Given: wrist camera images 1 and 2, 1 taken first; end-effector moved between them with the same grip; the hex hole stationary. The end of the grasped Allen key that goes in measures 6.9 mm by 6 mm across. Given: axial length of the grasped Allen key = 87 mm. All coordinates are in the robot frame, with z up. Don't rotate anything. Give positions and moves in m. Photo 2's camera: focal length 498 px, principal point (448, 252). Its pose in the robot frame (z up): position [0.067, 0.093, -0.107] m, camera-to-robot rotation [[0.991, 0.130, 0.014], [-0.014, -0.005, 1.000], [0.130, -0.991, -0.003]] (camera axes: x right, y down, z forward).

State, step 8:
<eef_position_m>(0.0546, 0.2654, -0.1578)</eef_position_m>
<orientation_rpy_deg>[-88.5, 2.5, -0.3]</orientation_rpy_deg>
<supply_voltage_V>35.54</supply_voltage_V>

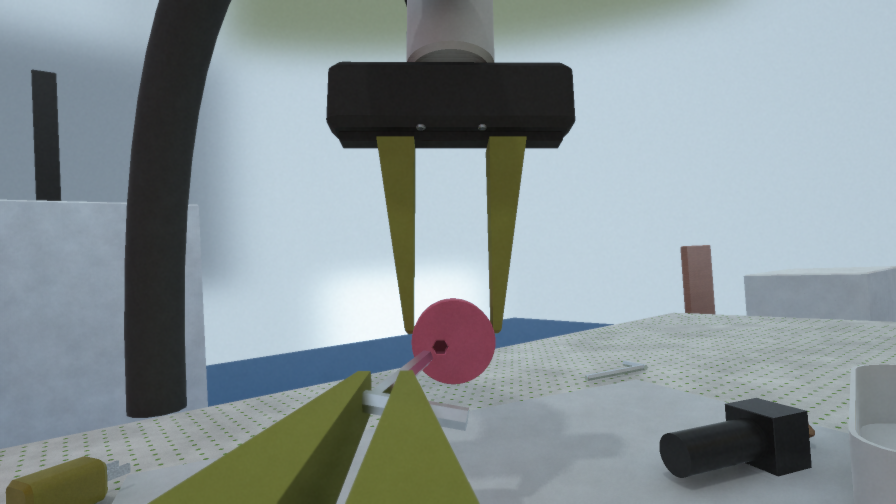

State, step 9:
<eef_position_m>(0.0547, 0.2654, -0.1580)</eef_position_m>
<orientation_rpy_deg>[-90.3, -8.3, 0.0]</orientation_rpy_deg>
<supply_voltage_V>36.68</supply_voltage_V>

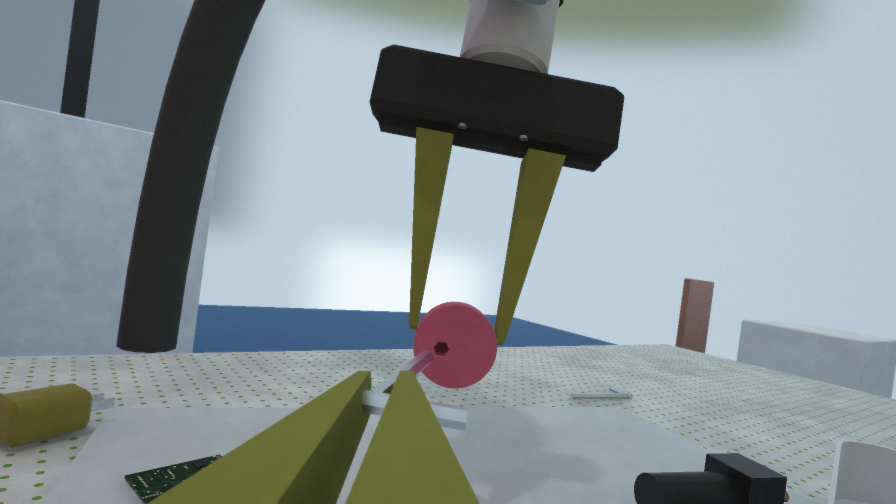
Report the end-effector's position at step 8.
(0.0546, 0.2654, -0.1578)
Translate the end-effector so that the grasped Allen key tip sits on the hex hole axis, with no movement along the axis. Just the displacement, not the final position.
(0.0068, 0.0000, 0.0024)
